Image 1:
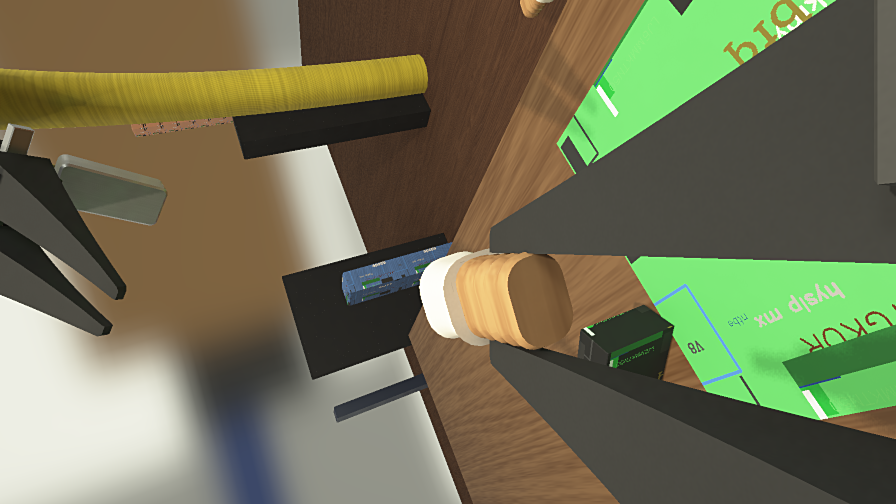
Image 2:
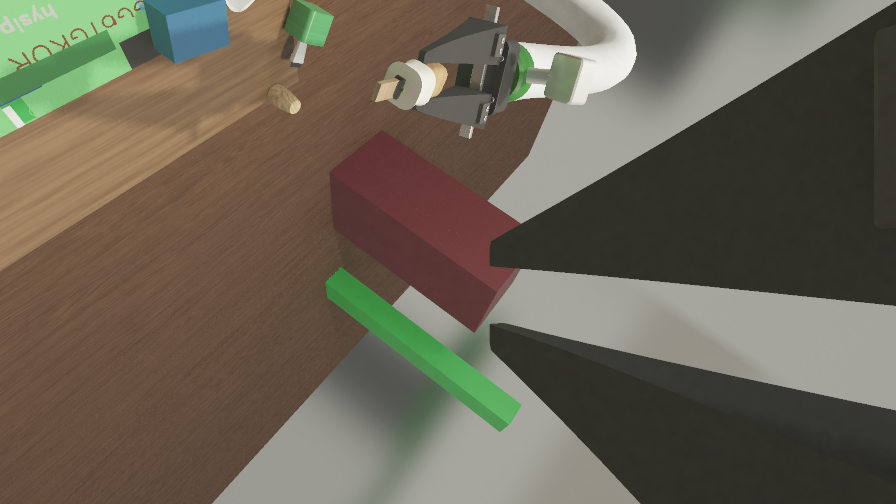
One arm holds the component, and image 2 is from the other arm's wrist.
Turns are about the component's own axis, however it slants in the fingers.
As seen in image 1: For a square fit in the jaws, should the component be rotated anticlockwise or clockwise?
Clockwise

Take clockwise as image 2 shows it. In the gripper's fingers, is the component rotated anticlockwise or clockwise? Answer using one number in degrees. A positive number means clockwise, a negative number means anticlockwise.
16
